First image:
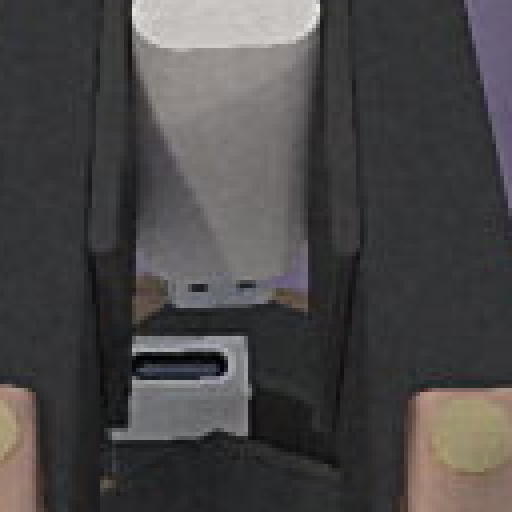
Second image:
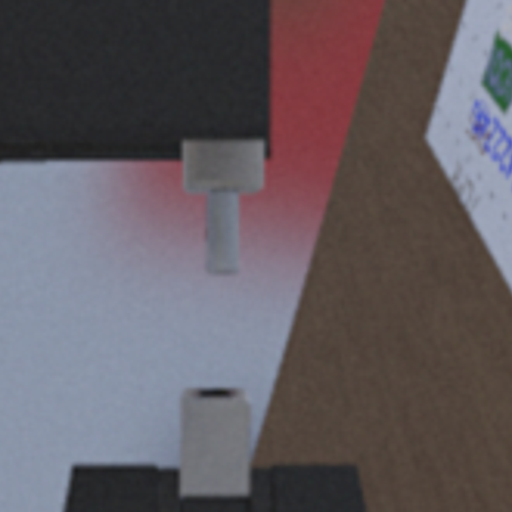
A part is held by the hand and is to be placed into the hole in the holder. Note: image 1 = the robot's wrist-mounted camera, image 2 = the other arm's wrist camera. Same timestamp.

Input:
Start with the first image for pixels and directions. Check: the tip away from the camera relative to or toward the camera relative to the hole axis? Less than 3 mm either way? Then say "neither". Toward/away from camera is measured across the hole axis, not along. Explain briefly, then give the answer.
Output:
The first image: tip at (221, 294), hole at (177, 365)
The second image: tip at (222, 274), hole at (214, 393)
Let g be the gap along the axis, d the offset away from the first image's camera, and s the offset to the right in the first image
s ≈ 3.6 mm
In the first image it looks 5.6 mm out along the axis: 0.48 g + 0.87 d - 0.02 s = 5.6
In the second image it looks 10.0 mm out along the axis: 1.0 g - 0.09 s = 10.0
Solving: g = 10.3 mm, d = 0.8 mm
=> neither

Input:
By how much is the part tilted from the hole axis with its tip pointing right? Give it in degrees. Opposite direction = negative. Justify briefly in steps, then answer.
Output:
Tip at (221, 294)
30 mm back along its center line: (225, 61)
If it were straight, that would be at (225, 61)
The difference has a component of 0.0 px left
At about 15.09 px/mm, that's 0.0 / 15.09 = 0.0 mm
Its back end leans asin(0.0 / 30) = 0° that way
=> 0

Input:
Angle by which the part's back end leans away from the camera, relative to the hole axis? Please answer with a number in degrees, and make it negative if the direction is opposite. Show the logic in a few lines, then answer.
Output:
Tip at (221, 294)
30 mm back along its center line: (225, 61)
If it were straight, that would be at (225, 61)
The difference has a component of 0.0 px away from the camera
At about 11.73 px/mm, that's 0.0 / 11.73 = 0.0 mm
Its back end leans asin(0.0 / 30) = 0° that way
=> 0
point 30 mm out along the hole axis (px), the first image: (173, 160)
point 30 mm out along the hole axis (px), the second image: (214, 48)
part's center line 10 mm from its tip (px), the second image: (222, 155)
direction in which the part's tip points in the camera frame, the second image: [0.00, 1.00, -0.01]
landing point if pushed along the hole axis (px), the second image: (222, 397)
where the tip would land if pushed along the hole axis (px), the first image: (220, 357)
